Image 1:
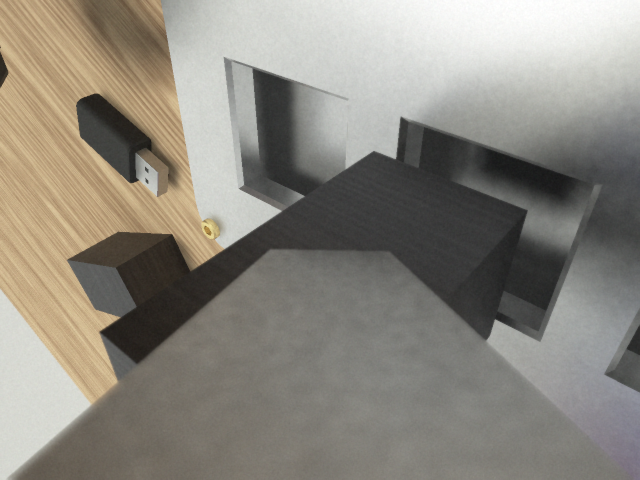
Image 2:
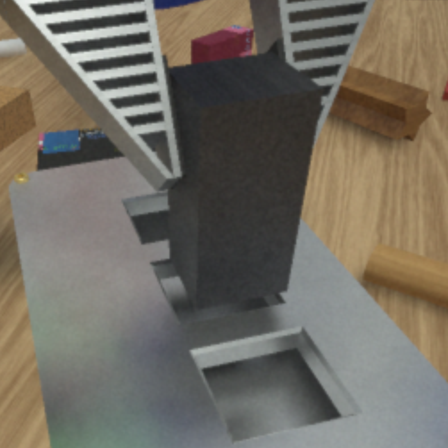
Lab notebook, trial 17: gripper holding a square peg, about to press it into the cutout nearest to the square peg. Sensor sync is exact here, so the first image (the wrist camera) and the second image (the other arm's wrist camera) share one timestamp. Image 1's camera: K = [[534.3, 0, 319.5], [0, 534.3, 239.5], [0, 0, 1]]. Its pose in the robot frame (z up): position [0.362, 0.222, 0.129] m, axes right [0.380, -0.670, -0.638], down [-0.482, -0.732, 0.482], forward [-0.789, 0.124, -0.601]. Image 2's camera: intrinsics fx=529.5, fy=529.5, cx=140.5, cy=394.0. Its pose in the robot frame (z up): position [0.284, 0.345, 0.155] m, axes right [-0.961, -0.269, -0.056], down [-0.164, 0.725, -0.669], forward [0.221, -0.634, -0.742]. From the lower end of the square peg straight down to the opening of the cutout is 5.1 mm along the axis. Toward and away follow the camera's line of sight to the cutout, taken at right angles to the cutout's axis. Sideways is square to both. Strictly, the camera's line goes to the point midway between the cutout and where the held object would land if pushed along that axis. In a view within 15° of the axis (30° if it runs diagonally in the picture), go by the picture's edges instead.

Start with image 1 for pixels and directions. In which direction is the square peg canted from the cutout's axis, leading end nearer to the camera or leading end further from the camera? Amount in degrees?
further, 0.1°
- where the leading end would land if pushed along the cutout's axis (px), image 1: [448, 230]
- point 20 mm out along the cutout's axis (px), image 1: [405, 299]
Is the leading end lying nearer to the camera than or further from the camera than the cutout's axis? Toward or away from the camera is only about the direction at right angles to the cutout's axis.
further
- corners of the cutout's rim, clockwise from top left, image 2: [153, 263], [243, 246], [281, 301], [180, 322]
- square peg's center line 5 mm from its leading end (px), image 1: [416, 260]
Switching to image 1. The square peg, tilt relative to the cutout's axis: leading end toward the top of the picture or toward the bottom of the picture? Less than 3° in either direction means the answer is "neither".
neither
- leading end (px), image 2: [225, 273]
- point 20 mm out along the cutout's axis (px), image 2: [217, 218]
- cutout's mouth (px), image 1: [472, 231]
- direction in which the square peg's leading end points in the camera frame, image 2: [0.06, 0.67, 0.74]
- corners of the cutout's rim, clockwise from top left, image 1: [405, 123], [592, 188], [536, 335], [389, 261]
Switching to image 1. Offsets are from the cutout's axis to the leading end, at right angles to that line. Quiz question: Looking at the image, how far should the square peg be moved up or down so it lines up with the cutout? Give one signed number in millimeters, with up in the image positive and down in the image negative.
-3 mm
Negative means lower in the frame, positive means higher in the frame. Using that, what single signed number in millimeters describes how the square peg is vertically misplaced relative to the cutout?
+3 mm
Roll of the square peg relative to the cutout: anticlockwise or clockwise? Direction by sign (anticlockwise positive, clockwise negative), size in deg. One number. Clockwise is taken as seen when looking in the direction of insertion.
0.0
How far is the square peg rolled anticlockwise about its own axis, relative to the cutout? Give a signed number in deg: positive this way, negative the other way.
0.0
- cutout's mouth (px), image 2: [214, 281]
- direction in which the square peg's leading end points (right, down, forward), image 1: [0.64, -0.48, 0.60]
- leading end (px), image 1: [433, 245]
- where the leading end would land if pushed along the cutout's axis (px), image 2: [224, 288]
